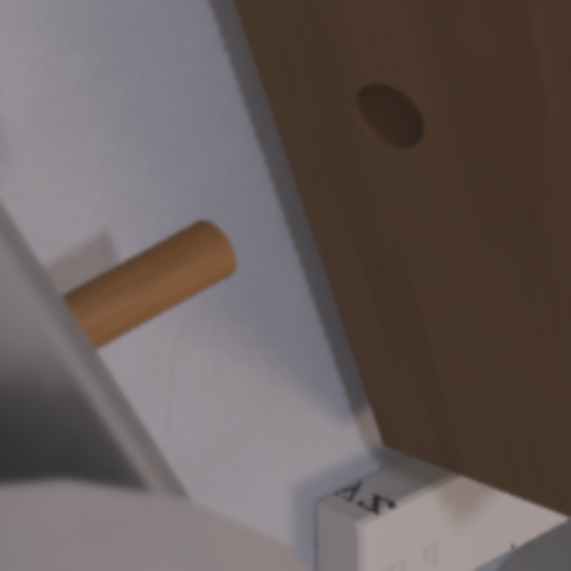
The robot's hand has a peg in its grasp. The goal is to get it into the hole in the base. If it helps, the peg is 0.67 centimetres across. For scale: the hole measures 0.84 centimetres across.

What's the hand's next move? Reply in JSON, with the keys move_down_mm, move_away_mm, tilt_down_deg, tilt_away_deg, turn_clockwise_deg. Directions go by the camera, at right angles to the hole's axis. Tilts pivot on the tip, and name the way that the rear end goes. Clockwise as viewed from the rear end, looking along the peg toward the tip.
{"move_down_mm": 1.1, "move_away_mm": 0.8, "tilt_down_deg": 10, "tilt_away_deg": -1, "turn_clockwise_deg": 0}
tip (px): (214, 248)
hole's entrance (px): (387, 117)
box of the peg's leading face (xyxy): [193, 220, 236, 276]
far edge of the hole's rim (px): (367, 133)
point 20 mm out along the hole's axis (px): (260, 223)
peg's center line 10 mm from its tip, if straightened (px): (146, 304)
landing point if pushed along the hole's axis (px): (384, 106)
